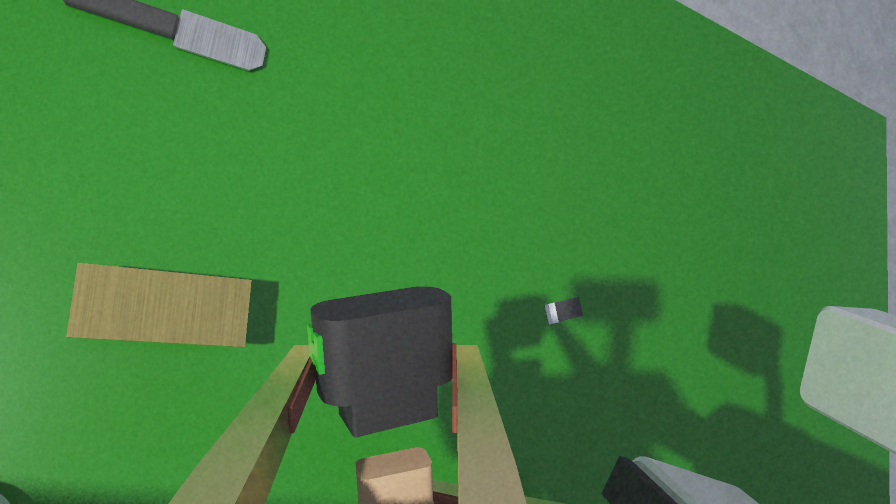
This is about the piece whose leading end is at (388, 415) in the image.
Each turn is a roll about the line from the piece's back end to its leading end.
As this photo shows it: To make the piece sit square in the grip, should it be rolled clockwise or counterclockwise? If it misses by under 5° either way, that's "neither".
clockwise
